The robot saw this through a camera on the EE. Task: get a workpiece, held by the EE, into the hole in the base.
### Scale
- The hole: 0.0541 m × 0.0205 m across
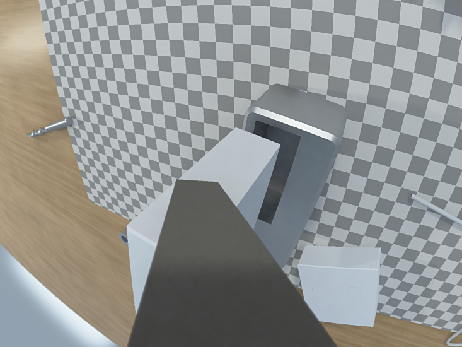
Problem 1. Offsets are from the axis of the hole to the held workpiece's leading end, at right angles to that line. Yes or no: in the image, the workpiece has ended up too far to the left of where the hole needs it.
Yes
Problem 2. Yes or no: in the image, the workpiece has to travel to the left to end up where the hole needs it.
No
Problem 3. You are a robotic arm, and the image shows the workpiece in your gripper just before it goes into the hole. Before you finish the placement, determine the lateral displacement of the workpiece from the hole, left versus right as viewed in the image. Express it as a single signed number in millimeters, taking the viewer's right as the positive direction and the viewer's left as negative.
-5.2 mm
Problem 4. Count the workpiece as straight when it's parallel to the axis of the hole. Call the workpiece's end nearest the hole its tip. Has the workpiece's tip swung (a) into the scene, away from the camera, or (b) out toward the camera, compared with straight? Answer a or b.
a
